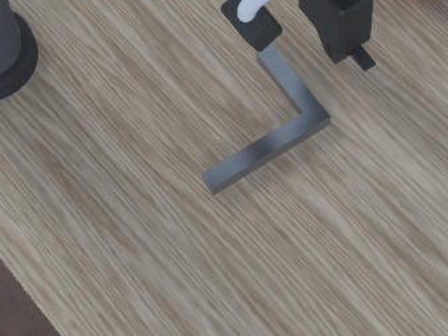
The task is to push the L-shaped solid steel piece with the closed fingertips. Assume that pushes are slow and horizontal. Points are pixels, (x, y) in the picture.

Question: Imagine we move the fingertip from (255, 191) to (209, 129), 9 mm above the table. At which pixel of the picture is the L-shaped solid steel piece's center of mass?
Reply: (274, 122)

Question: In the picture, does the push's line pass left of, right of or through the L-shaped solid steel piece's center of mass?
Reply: Left of it

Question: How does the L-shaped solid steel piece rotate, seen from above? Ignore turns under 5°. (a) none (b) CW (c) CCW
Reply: b
